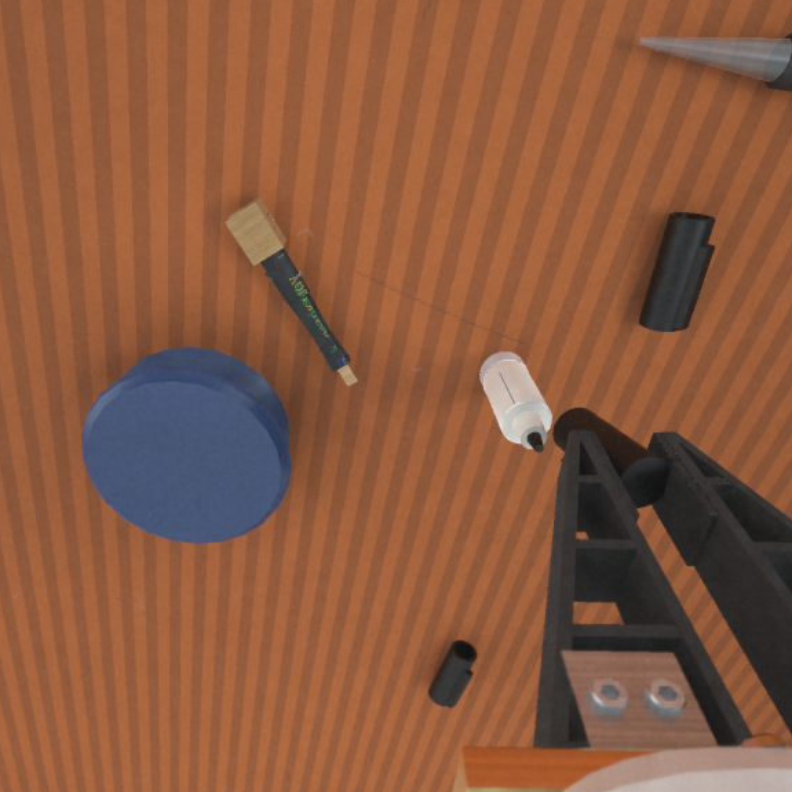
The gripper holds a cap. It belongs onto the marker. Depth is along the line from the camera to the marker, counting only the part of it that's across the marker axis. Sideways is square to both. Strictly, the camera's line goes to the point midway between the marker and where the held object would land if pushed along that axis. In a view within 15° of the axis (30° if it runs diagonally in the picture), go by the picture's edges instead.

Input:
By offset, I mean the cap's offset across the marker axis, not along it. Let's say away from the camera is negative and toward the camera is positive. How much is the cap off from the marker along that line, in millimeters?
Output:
+1.6 mm
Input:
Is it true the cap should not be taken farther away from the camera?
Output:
No
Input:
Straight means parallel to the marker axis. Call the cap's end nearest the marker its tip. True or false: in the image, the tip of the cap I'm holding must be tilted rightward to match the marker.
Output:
True
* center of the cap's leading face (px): [574, 429]
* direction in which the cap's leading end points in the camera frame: [-0.15, -0.41, 0.90]
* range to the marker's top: 18.1 cm
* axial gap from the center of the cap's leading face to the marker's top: 1.4 mm
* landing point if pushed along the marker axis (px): [572, 426]
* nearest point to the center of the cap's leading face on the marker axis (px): [540, 451]
